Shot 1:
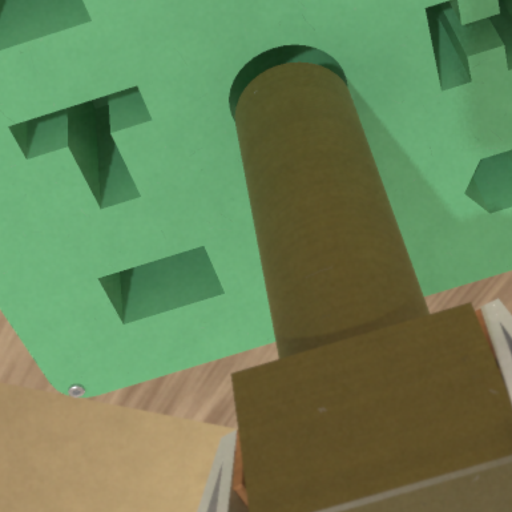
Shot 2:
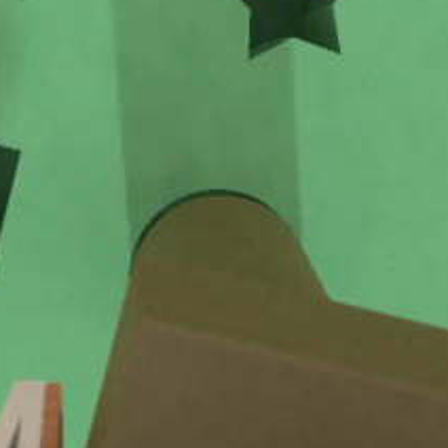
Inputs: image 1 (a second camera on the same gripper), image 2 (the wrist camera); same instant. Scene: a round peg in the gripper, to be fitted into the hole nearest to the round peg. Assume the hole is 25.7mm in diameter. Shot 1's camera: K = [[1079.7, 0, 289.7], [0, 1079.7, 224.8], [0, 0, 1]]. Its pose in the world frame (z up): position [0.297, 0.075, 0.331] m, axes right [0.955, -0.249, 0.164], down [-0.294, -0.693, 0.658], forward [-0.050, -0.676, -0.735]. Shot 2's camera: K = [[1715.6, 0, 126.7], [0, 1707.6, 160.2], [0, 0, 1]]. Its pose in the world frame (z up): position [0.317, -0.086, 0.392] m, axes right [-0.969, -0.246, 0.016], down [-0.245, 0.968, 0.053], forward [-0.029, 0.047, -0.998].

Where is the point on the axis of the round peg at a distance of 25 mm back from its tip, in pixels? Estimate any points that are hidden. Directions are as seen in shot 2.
x=231, y=322
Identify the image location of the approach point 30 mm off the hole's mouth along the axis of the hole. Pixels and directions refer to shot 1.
x=314, y=185
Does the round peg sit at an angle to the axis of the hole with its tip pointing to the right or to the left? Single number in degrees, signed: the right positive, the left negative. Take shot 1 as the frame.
0
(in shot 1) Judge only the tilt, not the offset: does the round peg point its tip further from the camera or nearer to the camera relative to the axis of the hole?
Further
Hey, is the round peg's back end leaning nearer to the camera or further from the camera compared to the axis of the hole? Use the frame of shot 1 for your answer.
Nearer
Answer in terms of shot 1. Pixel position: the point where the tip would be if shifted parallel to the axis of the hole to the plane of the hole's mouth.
x=289, y=96
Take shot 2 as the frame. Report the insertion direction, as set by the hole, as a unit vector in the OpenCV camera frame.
[-0.02, -0.05, 1.00]
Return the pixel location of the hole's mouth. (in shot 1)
x=288, y=96
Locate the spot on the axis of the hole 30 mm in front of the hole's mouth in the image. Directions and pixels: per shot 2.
x=233, y=305
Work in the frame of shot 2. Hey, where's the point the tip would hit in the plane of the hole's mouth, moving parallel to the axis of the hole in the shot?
x=217, y=276
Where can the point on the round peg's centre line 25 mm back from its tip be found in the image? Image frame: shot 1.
x=313, y=183
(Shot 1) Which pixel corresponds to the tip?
x=294, y=115
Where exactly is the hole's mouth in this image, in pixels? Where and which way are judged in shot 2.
x=217, y=277
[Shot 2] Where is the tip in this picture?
x=220, y=281
